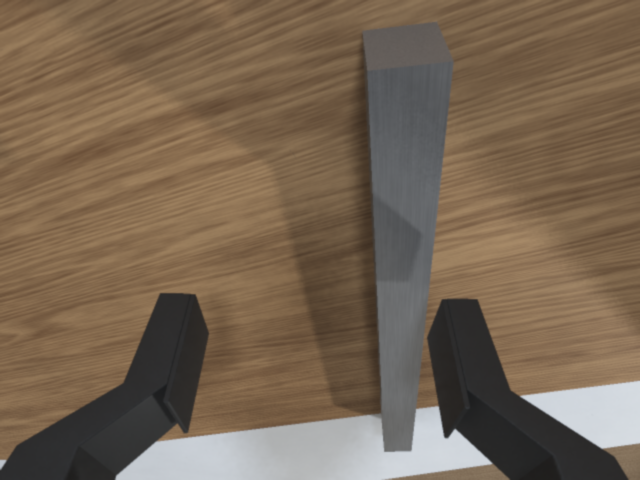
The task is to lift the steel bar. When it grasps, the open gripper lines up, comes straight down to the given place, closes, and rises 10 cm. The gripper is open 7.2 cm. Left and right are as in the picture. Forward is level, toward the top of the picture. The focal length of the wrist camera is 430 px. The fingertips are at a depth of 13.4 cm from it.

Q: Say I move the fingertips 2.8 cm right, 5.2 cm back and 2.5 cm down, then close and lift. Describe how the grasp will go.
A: It's held firmly, and lifts cleanly.

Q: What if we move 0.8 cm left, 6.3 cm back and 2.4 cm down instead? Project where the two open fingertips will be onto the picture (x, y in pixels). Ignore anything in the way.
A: (222, 343) and (380, 346)

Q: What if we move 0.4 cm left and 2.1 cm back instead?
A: (203, 347) and (409, 351)

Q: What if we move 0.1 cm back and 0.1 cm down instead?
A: (204, 314) and (432, 318)
